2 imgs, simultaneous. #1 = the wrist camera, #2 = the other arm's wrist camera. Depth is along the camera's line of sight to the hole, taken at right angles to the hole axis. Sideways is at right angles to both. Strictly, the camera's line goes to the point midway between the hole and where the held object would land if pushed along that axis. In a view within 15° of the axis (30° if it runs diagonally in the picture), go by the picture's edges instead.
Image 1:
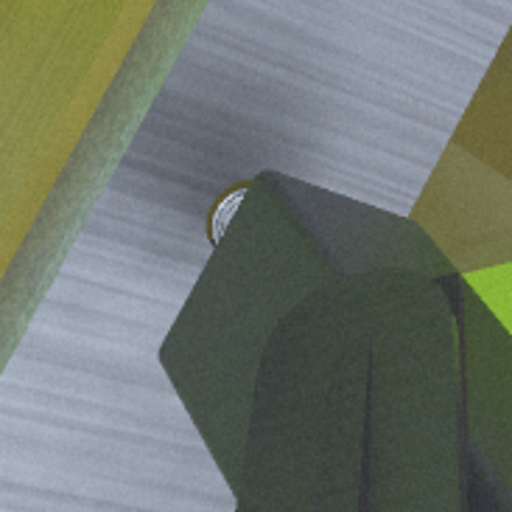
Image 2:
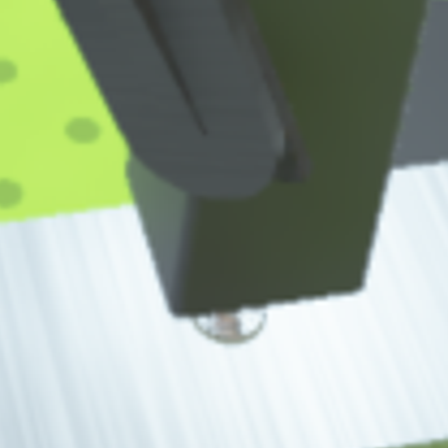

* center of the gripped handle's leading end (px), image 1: [244, 218]
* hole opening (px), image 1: [244, 216]
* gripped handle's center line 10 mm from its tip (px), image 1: [276, 264]
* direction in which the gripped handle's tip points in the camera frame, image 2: [-0.01, 0.69, 0.72]
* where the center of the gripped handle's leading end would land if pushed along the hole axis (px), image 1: [243, 217]
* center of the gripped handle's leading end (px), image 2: [226, 311]
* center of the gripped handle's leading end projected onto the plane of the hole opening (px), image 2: [226, 312]
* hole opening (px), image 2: [227, 312]
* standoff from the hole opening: 0.2 mm
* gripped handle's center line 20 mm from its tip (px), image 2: [247, 199]
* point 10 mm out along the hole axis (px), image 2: [237, 259]
